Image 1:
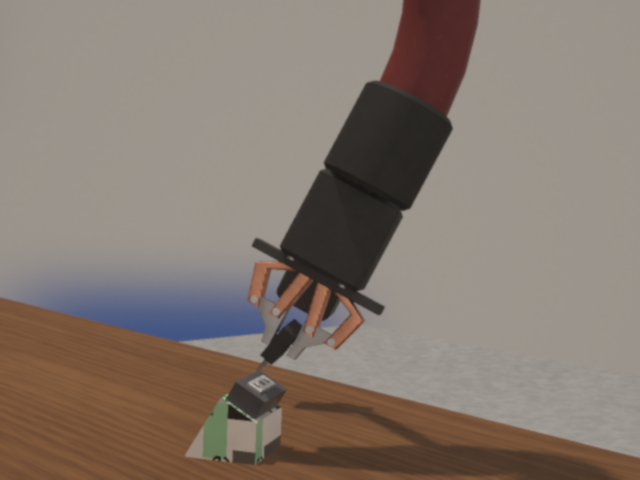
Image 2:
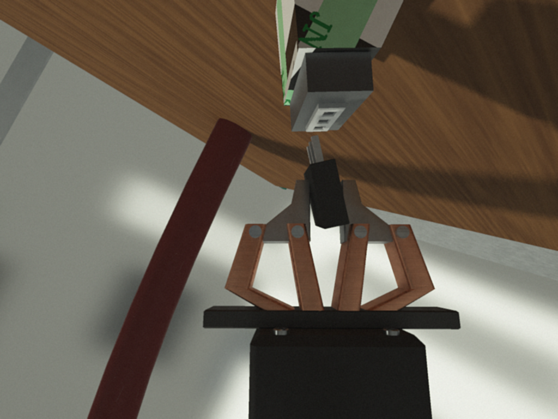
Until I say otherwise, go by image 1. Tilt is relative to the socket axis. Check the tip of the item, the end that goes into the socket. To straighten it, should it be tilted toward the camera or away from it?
Toward the camera

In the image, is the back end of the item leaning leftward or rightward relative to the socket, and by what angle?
Rightward, 8.9°

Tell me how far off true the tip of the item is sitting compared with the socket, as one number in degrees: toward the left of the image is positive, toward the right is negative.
8.9°

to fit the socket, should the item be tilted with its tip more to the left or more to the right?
right

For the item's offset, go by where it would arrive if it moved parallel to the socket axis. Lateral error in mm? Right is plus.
-5.1 mm

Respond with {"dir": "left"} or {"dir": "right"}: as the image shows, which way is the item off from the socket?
{"dir": "left"}
